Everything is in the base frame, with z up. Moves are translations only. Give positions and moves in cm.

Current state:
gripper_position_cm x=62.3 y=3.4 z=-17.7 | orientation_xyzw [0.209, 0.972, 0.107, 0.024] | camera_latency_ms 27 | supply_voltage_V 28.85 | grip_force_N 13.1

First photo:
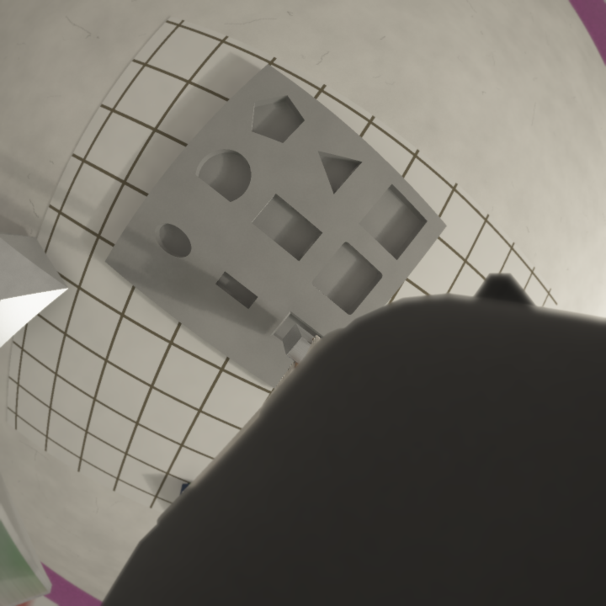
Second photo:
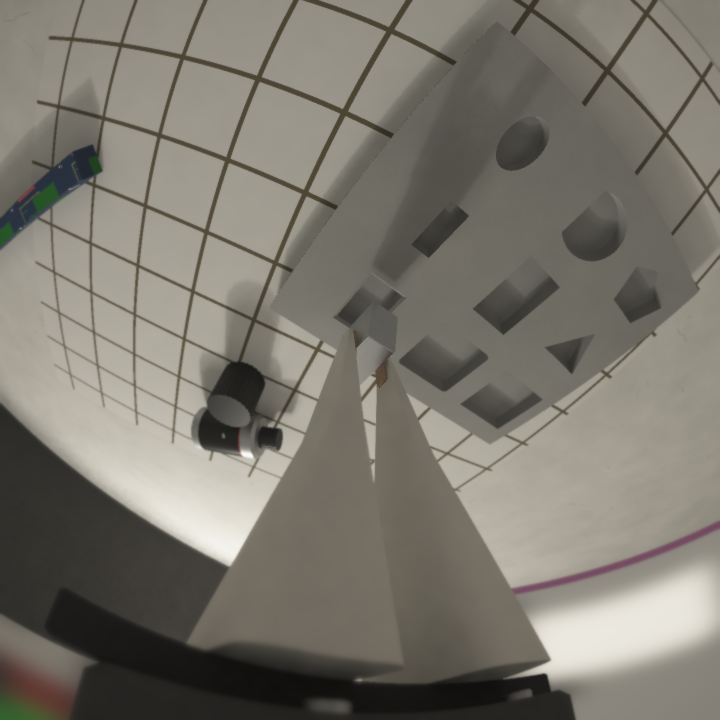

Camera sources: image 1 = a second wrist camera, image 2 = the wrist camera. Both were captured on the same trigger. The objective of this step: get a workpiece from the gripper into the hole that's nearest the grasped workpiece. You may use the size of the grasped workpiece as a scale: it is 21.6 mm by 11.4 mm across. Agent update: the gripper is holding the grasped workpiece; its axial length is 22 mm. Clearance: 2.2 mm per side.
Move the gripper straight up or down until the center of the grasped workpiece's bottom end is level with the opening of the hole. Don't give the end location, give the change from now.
x=0.0 y=0.0 z=-1.2
